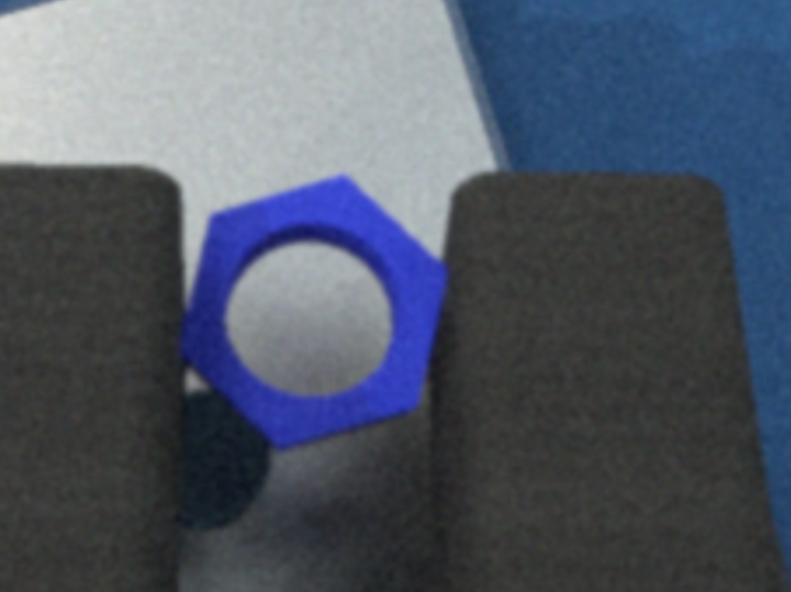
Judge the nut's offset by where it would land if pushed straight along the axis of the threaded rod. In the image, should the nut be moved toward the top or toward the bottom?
Bottom
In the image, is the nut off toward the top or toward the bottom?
Top
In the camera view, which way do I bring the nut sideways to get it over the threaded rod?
To the left
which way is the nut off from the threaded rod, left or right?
right
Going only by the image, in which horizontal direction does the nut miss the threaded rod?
Rightward
